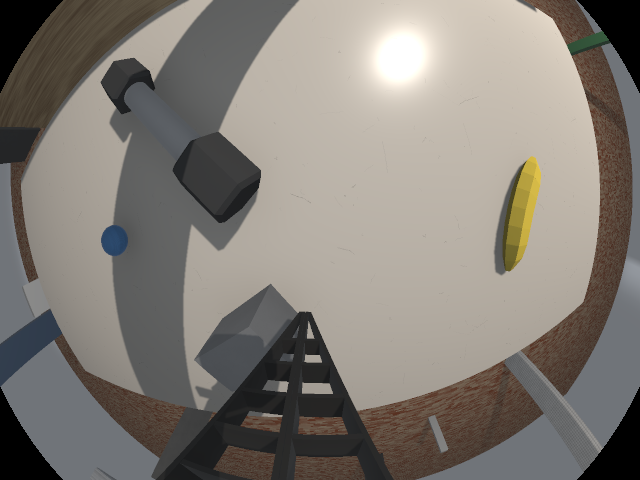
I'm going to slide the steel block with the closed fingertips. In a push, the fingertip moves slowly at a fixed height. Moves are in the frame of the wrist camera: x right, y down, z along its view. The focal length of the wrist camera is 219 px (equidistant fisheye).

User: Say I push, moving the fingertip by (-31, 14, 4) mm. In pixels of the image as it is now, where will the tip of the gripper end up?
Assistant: (257, 331)

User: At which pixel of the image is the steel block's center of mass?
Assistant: (250, 338)

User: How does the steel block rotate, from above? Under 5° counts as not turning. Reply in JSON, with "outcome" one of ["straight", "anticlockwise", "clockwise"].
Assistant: {"outcome": "anticlockwise"}

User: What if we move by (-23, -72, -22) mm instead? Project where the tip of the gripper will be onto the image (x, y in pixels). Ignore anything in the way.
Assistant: (256, 183)

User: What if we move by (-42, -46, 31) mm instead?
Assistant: (250, 238)

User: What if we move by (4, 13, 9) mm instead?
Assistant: (313, 329)

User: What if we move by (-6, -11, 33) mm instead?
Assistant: (299, 285)

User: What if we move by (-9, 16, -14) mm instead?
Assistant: (288, 348)

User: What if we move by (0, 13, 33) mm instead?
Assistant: (308, 317)
